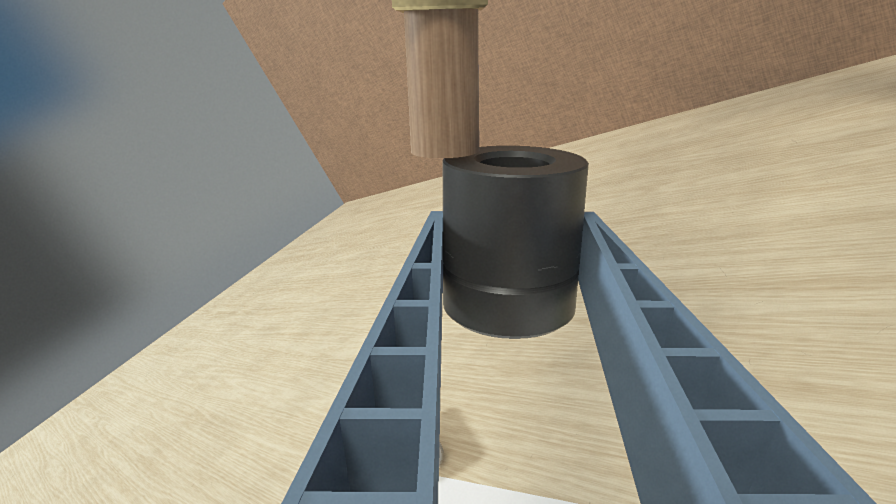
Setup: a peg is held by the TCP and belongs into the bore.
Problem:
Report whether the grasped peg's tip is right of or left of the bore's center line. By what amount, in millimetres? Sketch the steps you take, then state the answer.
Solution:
Leading end at (445, 151), bore at (514, 158)
Gap along the axis ≈ 1.4 mm
Pushed straight in, it lands at (445, 158)
Its miss has a component of 69.6 px left
Scale that way ≈ 4.86 px/mm
Offset = 69.6 / 4.86 = 14.3 mm
Final answer: left, 14.3 mm
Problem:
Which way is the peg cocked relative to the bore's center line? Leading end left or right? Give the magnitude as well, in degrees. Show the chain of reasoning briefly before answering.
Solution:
Leading end at (445, 151)
20 mm back along its center line: (442, 47)
If it were straight, that would be at (445, 47)
The difference has a component of 2.9 px left
At about 5.17 px/mm, that's 2.9 / 5.17 = 0.6 mm
Its back end leans asin(0.6 / 20) = 2° that way, so its leading end points right
Final answer: right, 2°
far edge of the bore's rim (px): (513, 151)
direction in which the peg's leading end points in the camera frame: [0.03, 0.93, 0.36]
